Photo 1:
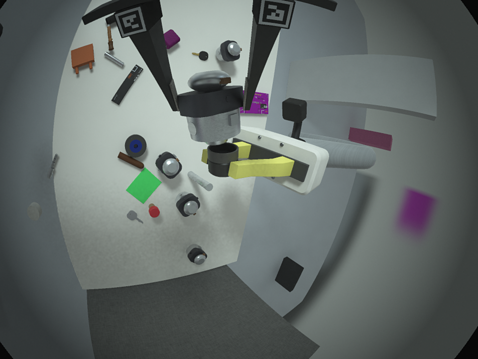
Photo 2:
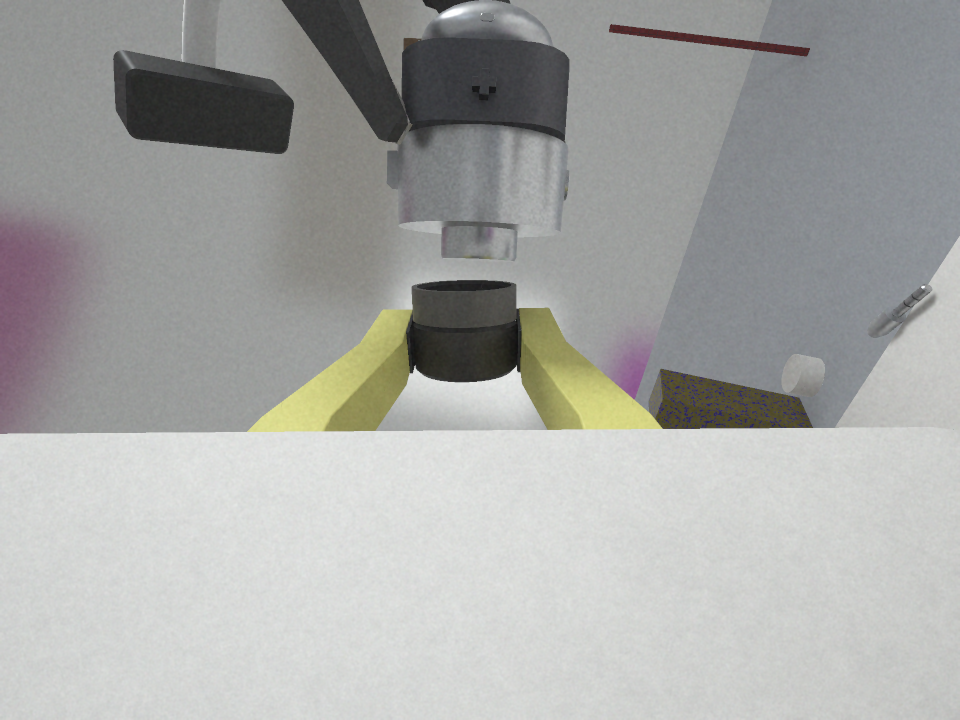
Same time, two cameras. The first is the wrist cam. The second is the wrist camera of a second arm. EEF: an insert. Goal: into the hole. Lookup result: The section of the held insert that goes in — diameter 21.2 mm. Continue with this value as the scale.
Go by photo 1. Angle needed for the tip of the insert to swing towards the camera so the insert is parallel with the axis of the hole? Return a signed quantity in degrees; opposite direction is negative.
1
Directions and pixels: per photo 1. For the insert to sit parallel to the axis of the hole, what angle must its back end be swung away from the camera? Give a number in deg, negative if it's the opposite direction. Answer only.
1
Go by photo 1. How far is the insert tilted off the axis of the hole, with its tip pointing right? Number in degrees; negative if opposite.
6
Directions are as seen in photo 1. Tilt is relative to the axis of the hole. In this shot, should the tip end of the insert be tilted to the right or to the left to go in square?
It should be tilted to the left.
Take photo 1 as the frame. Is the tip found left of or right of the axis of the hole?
Left
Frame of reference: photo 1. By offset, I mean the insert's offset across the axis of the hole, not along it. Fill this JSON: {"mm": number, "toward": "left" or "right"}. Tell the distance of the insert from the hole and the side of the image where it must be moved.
{"mm": 5.7, "toward": "right"}
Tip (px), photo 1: [216, 140]
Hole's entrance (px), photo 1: [222, 147]
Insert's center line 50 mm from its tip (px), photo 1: [209, 85]
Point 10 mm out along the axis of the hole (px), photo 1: [222, 137]
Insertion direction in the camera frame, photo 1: [-0.02, 0.85, 0.52]
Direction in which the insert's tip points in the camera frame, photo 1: [0.09, 0.83, 0.54]
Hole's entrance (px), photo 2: [464, 285]
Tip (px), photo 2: [478, 260]
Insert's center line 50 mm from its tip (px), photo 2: [486, 68]
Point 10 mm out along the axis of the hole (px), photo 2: [463, 248]
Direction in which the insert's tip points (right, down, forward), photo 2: [-0.04, 0.99, 0.16]
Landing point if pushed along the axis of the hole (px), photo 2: [478, 283]
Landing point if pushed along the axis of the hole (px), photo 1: [216, 147]
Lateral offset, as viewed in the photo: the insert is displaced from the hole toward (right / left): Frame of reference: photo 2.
Right
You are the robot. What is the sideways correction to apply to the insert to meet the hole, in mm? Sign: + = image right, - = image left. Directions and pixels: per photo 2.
-4.1 mm
